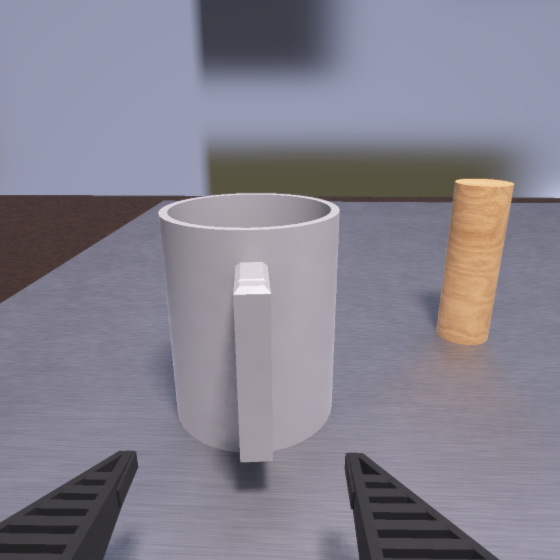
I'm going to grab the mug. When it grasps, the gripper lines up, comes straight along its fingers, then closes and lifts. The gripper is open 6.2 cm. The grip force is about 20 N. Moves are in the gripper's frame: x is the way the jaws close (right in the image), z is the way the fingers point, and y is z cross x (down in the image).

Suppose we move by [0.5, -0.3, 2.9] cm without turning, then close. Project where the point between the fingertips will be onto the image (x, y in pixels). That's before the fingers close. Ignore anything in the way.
[263, 394]

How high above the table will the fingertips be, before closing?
4.7 cm

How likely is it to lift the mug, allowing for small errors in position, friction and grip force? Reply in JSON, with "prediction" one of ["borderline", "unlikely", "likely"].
{"prediction": "borderline"}

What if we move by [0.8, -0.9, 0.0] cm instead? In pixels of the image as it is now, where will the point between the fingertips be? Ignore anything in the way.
[265, 435]

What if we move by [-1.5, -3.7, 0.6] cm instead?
[184, 340]

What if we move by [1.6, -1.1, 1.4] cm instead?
[295, 400]

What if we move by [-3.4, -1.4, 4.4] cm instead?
[161, 346]
